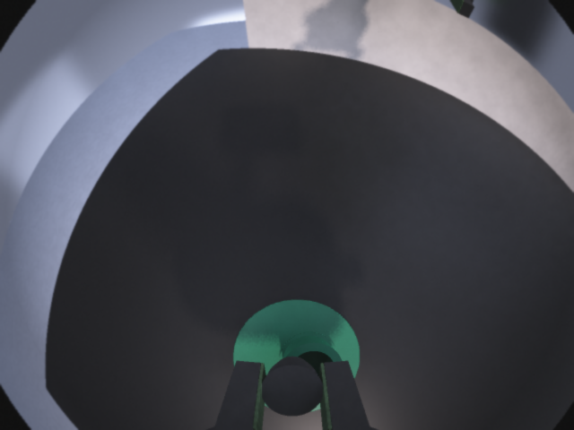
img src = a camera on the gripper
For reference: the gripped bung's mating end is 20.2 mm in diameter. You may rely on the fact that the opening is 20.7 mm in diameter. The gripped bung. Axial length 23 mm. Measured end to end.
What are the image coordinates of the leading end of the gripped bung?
(292, 372)
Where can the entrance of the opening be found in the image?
(312, 371)
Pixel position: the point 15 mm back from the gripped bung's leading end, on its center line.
(292, 384)
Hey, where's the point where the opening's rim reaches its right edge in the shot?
(334, 366)
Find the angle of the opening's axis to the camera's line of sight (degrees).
19
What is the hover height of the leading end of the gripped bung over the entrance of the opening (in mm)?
3.0
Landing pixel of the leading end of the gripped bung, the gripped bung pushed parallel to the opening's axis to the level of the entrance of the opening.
(292, 370)
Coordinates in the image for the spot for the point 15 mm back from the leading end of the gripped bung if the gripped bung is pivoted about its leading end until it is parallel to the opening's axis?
(292, 384)
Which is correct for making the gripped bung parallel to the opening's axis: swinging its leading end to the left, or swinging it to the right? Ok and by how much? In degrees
0°
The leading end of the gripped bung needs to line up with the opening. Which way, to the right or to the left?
right
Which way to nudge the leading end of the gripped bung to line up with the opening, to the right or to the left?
right
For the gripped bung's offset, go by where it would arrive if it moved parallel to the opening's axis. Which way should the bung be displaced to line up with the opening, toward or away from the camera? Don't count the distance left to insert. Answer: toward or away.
away
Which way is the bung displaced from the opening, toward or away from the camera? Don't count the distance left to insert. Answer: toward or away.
toward
